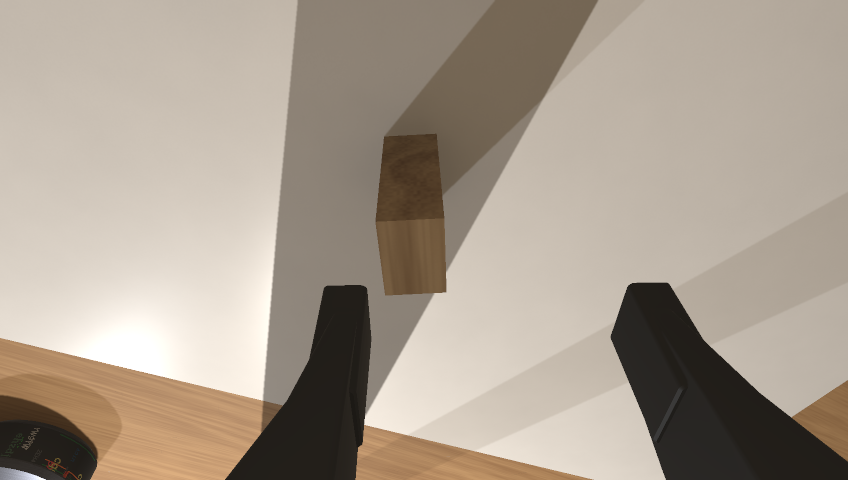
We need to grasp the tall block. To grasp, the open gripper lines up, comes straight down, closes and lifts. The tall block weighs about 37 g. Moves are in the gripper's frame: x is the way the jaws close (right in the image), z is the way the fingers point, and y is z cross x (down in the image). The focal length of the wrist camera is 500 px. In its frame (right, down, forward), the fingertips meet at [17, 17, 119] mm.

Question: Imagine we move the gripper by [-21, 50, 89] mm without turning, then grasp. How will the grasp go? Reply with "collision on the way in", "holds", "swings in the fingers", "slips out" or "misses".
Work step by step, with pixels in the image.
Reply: Open fingertips: [343, 248] and [477, 248]
Their height above the table: 43 mm
Way in: clear.
The fingers overlap it by 27 mm from their tips.
Width at the pads: 24 mm
Once gripped, the pads press on it head-on.
Weight: about 37 g
Center of mass: [412, 208], 15 mm horizontally from the middle of where it's gripped
The pads can hold that.
Answer: holds

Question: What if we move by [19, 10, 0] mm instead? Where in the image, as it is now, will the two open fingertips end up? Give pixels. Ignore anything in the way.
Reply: [448, 341] and [683, 339]

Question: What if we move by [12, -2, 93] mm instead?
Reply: [417, 134] and [570, 133]

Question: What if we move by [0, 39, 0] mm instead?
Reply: [377, 411] and [585, 408]

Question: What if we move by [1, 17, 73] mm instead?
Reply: [389, 204] and [546, 203]

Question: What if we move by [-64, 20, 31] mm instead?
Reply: [170, 288] and [363, 286]

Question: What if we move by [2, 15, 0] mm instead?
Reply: [379, 355] and [610, 352]
